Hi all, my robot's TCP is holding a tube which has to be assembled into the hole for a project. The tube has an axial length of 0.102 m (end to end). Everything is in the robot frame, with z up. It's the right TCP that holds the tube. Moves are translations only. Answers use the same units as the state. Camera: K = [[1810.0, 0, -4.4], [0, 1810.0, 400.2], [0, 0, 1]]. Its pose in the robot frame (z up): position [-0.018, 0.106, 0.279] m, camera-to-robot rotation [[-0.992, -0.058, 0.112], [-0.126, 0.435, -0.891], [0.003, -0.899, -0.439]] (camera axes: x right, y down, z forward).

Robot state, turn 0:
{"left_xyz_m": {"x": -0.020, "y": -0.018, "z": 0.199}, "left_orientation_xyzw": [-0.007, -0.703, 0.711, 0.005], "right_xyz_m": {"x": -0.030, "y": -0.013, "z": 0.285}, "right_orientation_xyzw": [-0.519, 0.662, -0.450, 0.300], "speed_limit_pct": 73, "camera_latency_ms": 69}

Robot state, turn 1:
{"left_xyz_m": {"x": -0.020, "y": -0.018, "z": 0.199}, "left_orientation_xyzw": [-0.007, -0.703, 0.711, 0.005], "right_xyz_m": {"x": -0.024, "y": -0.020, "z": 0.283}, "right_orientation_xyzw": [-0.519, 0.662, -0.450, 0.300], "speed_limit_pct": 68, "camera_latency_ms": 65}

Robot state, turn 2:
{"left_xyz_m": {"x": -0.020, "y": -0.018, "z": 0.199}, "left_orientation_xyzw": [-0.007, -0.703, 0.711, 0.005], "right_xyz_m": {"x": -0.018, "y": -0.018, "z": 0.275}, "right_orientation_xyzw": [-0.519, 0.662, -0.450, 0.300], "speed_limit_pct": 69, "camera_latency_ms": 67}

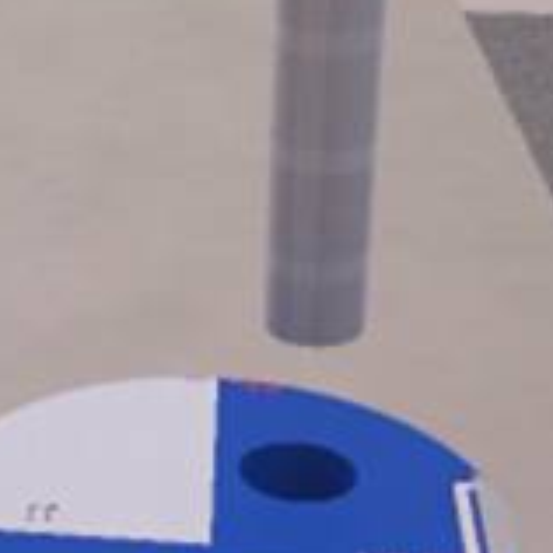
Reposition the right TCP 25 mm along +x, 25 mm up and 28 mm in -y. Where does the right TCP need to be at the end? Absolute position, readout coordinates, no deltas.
{"x": 0.007, "y": -0.046, "z": 0.300}
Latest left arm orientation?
[-0.007, -0.703, 0.711, 0.005]
